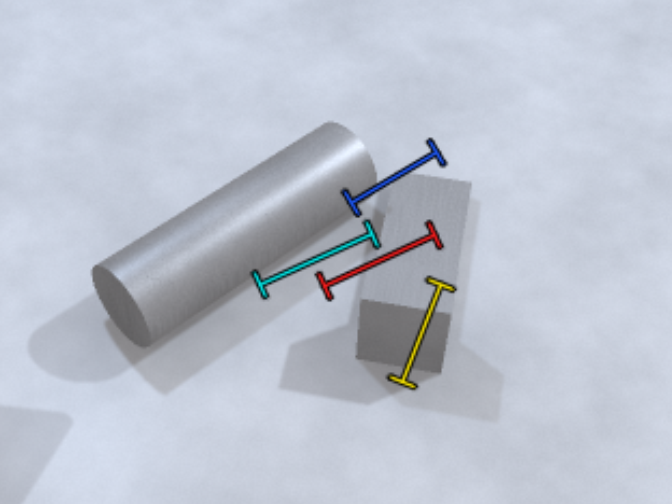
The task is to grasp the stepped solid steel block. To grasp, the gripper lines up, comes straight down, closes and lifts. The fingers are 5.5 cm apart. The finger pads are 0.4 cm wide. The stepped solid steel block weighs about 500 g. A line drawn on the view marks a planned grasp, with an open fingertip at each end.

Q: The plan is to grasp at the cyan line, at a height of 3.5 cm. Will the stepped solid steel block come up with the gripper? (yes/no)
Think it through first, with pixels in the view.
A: Open fingertips: [260, 284] and [371, 234]
Way in: clear.
Between the pads: nothing. They close 1.3 cm to the side of it.
Answer: no
